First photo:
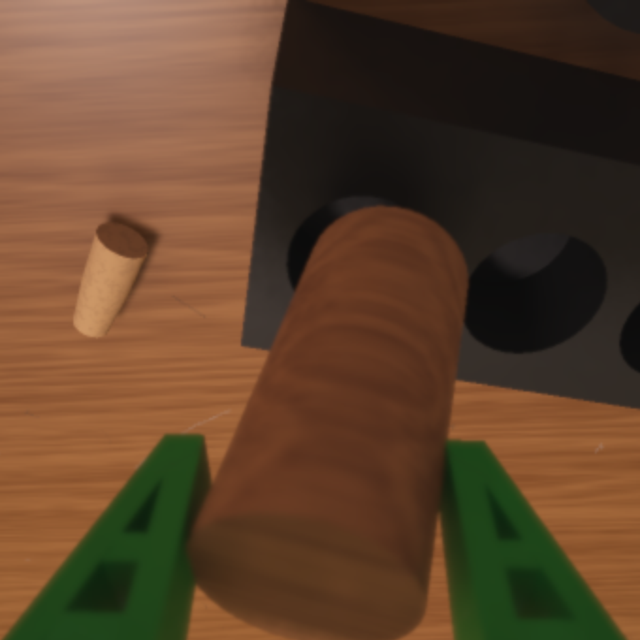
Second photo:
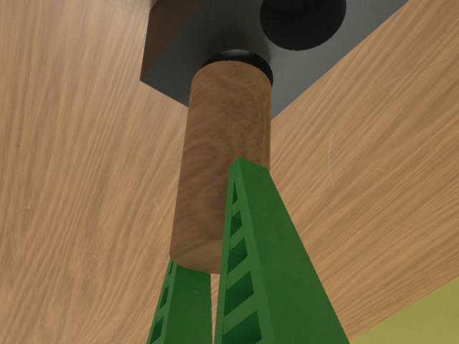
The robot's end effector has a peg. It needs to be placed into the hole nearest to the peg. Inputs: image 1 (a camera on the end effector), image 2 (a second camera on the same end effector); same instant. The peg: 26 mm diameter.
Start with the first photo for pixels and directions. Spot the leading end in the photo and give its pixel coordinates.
(387, 281)

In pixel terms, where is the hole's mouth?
(360, 267)

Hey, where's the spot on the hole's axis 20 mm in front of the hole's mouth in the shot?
(363, 338)

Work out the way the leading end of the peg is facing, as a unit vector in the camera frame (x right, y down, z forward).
[0.20, -0.73, 0.65]

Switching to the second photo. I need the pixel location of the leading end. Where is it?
(231, 89)

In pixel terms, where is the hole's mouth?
(235, 82)

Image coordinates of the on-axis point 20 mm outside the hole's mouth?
(238, 121)

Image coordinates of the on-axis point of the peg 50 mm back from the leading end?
(220, 231)

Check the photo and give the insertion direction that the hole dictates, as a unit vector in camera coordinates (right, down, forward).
[-0.04, -0.77, 0.64]

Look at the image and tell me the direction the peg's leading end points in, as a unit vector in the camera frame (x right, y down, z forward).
[0.06, -0.87, 0.50]

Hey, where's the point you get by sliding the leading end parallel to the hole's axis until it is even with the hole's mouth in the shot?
(230, 69)

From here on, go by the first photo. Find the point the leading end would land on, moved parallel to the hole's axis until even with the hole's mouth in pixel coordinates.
(384, 246)

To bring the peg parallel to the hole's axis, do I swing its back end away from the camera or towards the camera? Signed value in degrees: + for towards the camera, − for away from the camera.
-1

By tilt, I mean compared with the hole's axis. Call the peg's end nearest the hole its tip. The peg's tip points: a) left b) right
b

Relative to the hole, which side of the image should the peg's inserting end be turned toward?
Left

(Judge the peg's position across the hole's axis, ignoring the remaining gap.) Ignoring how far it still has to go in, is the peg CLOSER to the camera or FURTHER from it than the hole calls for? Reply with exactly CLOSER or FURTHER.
CLOSER

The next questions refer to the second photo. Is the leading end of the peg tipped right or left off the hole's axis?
Right

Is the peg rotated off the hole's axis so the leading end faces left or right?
Right
